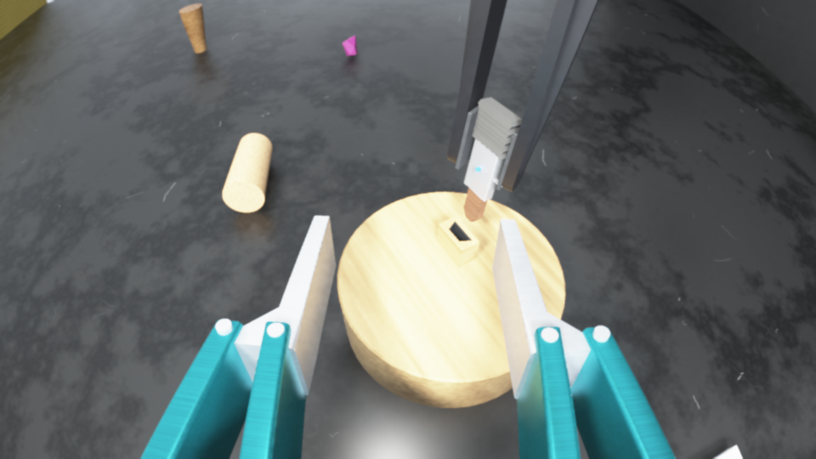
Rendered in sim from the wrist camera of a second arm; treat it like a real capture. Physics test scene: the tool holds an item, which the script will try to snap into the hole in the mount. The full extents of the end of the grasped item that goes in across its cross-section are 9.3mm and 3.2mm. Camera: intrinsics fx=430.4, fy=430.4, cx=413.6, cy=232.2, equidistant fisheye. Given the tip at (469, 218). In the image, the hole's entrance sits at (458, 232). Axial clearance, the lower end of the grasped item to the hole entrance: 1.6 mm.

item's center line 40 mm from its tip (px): (494, 133)
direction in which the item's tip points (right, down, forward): [-0.13, 0.69, 0.71]
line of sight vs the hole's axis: 41 degrees
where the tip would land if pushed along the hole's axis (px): (468, 221)
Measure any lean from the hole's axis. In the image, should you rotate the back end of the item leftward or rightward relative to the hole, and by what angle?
Leftward, 5°
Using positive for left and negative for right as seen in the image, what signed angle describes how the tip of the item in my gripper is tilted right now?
5°
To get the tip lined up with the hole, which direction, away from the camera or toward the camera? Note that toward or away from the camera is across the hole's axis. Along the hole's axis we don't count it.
toward
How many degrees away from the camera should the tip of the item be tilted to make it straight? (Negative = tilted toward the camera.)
5°
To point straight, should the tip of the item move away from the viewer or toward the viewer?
away
